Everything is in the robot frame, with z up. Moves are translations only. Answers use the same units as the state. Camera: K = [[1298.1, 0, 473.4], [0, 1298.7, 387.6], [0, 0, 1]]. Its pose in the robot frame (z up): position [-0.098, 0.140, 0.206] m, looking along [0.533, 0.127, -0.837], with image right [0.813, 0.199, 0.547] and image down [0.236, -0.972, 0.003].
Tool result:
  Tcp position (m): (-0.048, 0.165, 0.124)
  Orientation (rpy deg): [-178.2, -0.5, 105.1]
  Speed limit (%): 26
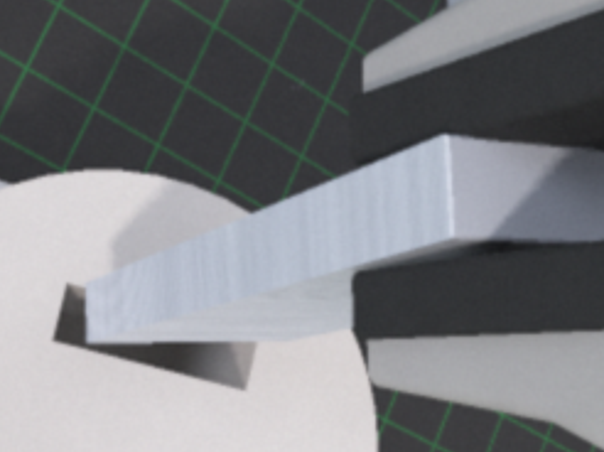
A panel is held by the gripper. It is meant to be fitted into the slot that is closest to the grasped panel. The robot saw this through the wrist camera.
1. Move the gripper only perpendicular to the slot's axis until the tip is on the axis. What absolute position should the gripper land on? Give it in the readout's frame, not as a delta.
(-0.048, 0.162, 0.124)

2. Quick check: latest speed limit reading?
26%
